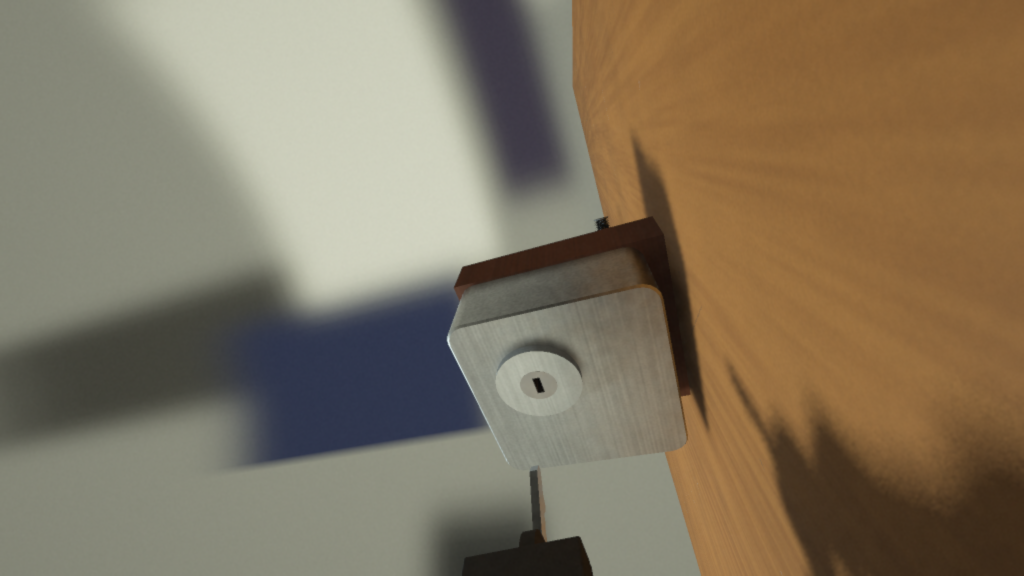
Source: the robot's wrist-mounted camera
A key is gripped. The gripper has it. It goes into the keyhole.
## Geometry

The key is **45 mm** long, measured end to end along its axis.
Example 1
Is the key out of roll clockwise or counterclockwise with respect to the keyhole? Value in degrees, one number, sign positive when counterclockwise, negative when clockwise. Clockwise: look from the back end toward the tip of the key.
-1

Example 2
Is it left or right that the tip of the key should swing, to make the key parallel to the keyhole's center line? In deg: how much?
Right, 5°

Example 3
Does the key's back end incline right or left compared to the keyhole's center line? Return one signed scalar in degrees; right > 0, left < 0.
5
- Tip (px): [535, 468]
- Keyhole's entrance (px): [538, 385]
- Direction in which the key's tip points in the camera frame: [0.00, -0.44, 0.90]
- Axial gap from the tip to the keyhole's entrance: 30 mm
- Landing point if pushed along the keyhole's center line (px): [538, 385]
